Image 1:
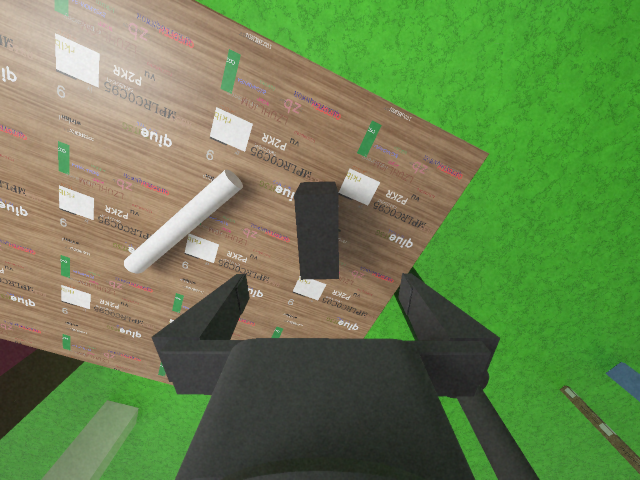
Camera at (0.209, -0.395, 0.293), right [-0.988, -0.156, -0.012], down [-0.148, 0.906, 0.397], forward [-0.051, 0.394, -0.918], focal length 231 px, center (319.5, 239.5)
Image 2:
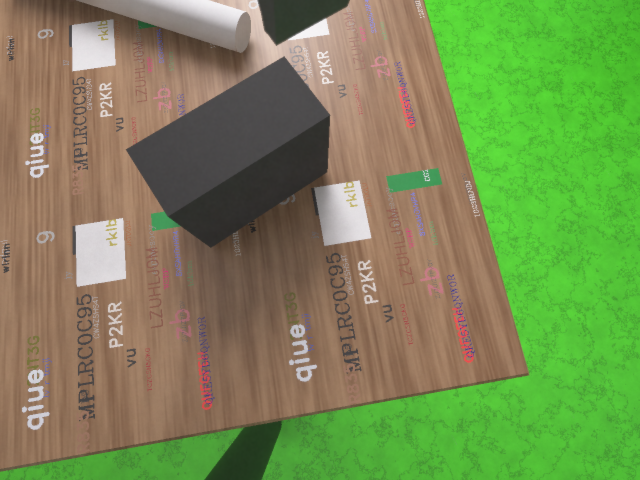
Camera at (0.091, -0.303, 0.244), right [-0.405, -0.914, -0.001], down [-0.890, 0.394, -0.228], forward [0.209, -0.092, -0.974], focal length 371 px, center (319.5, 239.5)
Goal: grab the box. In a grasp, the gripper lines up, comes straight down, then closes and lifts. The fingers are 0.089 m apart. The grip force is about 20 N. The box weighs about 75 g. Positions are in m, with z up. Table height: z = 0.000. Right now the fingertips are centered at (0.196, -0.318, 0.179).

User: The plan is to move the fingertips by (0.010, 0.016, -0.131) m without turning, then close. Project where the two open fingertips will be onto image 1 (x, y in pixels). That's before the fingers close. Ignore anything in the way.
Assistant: (273, 229) and (352, 229)

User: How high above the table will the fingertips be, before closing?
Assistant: 0.048 m

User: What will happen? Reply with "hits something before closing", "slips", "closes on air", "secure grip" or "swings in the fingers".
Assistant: secure grip

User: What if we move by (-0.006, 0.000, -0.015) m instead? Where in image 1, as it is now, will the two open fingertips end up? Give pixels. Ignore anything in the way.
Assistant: (264, 273) and (401, 273)

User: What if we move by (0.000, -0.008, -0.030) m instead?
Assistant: (261, 251) and (390, 250)

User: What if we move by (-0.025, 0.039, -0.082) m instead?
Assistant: (296, 273) and (387, 273)

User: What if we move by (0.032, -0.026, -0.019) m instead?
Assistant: (206, 225) and (351, 224)

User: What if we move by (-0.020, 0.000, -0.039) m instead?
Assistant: (290, 259) and (410, 259)

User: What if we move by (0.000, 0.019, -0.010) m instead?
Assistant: (251, 300) and (387, 300)

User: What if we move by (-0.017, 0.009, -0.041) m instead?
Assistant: (286, 267) and (402, 267)

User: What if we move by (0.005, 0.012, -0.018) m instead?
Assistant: (248, 284) and (379, 284)
